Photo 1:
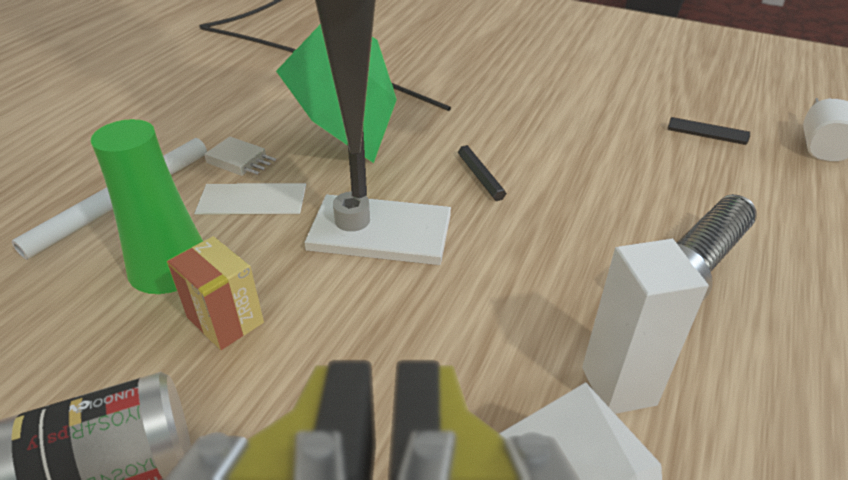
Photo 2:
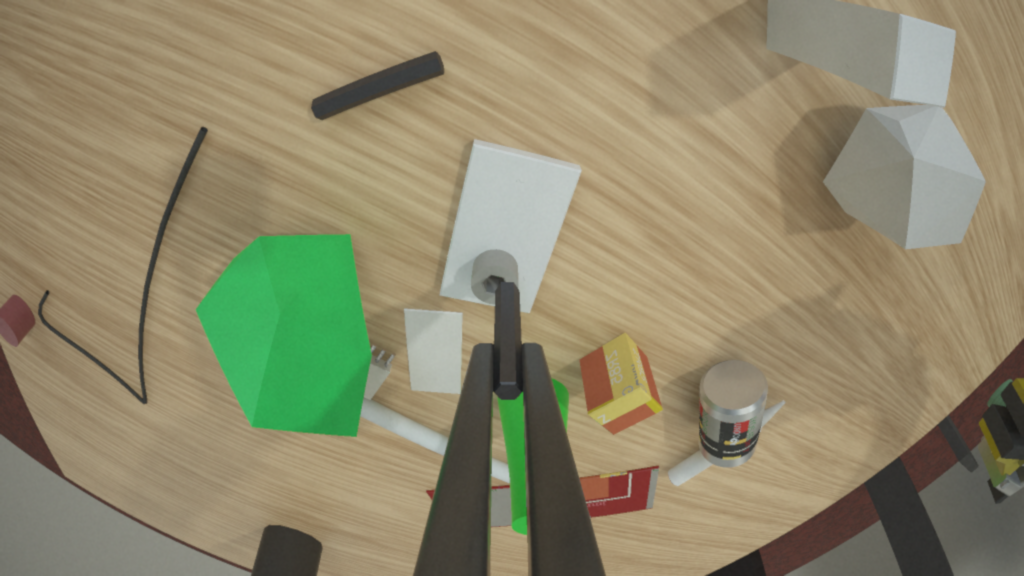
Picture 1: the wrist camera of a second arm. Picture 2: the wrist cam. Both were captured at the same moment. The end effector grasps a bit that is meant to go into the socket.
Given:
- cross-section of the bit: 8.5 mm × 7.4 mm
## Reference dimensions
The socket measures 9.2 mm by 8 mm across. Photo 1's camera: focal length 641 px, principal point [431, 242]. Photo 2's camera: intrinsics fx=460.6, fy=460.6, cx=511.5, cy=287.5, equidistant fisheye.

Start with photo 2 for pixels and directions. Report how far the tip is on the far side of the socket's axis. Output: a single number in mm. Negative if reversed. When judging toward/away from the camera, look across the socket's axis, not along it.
-4.6
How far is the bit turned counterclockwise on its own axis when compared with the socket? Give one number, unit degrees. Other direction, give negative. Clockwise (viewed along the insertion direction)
15
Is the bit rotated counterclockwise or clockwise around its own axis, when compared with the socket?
counterclockwise
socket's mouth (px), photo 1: [350, 202]
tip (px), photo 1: [359, 193]
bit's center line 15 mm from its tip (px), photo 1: [357, 168]
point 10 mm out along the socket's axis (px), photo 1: [349, 185]
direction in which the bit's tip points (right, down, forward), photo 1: [-0.02, 0.75, 0.67]
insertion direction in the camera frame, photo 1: [-0.01, 0.75, 0.66]
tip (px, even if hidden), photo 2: [507, 289]
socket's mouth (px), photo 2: [494, 285]
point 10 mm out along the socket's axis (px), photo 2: [494, 302]
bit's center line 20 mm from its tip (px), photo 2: [507, 327]
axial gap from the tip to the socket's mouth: 8.5 mm
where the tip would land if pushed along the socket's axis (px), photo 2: [507, 275]
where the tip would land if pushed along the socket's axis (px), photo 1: [360, 207]
